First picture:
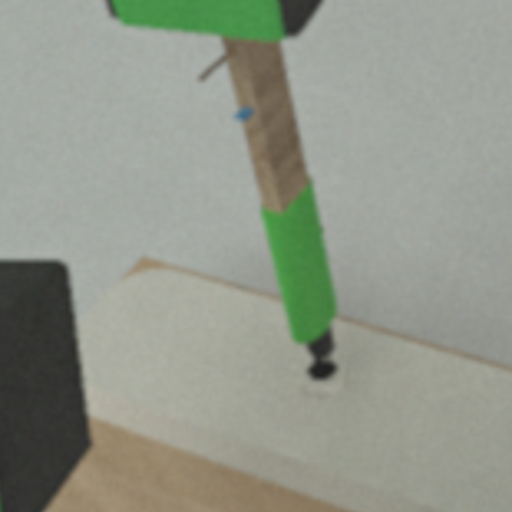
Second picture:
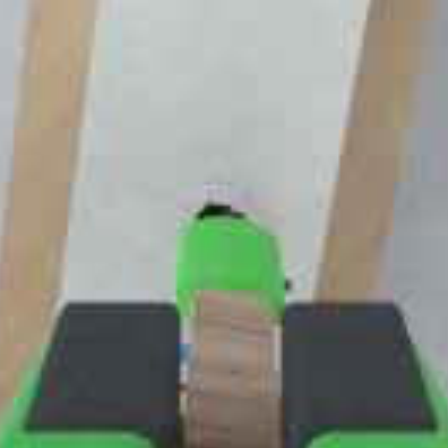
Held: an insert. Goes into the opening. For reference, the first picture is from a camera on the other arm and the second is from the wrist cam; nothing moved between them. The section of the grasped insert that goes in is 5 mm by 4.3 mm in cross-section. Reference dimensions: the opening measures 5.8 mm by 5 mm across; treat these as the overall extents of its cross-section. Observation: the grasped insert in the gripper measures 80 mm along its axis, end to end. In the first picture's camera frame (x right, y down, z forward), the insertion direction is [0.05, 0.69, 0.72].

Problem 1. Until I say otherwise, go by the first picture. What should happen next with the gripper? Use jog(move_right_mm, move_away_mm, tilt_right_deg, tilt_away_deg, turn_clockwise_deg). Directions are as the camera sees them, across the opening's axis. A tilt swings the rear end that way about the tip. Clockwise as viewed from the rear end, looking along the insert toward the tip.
jog(-0.6, -1.7, 0, 0, 0)
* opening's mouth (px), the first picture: (322, 369)
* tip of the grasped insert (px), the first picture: (321, 350)
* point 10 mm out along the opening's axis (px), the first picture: (313, 329)
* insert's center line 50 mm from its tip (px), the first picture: (266, 106)
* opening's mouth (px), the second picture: (216, 224)
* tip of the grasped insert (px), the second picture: (230, 227)
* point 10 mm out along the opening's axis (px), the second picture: (216, 244)
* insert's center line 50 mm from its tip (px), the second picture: (230, 354)
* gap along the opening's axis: 3 mm
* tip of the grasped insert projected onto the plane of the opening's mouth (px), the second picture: (230, 221)
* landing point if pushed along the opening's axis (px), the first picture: (324, 362)
